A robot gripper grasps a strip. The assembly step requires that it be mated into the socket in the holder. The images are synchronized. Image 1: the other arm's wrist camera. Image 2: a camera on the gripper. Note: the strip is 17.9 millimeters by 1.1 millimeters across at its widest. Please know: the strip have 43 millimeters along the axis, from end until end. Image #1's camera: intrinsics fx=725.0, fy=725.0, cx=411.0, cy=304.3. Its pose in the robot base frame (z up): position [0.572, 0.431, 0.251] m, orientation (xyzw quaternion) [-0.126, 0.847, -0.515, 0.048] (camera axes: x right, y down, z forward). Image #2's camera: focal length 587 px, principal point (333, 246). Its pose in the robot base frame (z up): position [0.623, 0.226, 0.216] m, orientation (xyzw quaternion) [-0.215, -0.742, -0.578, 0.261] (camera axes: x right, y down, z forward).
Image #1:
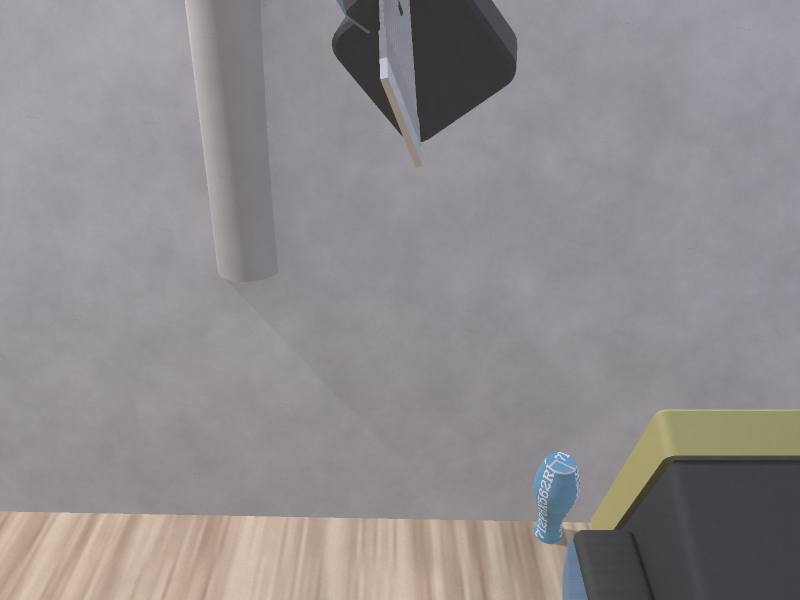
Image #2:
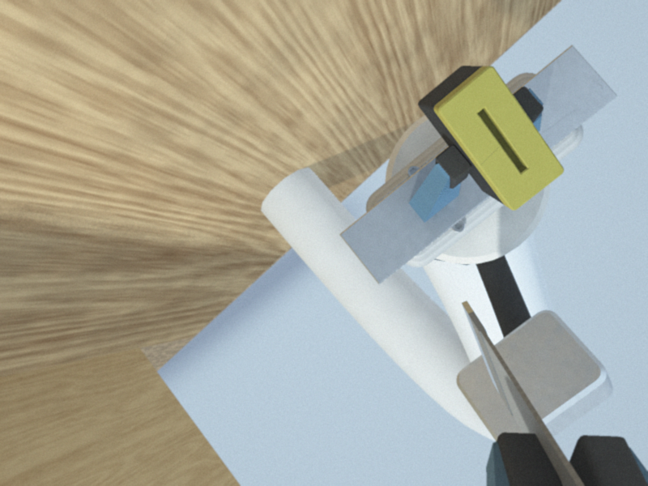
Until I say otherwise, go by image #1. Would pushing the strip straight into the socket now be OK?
Not yet. Tilt the strip's tail end 4° further from the camera, pivoting on its leading end. Roll it 16° anticlockwise, as seen from its tail end. Shift the strip 30.5 mm to the right and 17.0 mm further from the camera. Then push it straight in.
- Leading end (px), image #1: (402, 125)
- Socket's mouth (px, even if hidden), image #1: (686, 472)
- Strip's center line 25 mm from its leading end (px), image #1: (396, 14)
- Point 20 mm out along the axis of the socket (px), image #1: (653, 329)
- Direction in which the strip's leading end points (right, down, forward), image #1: [0.05, 0.85, -0.53]
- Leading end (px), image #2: (480, 342)
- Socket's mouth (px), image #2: (503, 141)
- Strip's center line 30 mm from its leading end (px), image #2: (551, 461)
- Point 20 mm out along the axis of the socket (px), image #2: (537, 152)
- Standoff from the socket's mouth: 47.7 mm
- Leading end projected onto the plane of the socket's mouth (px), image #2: (420, 258)
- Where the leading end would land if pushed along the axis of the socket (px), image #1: (399, 433)
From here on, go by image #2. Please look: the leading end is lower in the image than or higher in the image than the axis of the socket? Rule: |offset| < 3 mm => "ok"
Lower
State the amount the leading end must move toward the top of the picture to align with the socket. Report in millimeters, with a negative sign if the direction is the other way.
+29.3
